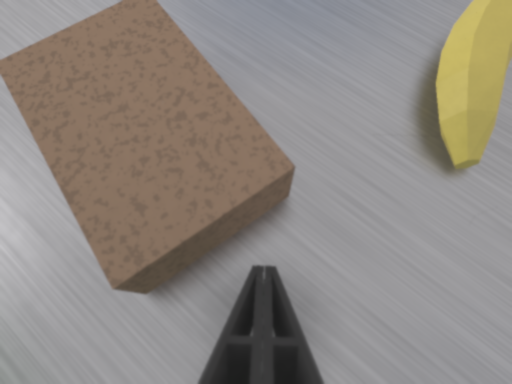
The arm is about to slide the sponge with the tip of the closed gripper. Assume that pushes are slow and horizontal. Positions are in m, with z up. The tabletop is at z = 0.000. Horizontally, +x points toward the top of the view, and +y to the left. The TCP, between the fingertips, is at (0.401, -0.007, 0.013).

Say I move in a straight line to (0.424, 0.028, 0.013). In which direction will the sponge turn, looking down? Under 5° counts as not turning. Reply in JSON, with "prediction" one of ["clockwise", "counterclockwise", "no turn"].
{"prediction": "clockwise"}

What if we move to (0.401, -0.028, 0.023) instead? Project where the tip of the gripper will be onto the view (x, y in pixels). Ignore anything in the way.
(339, 284)

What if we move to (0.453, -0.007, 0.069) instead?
(262, 1)

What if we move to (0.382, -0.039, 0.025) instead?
(391, 362)
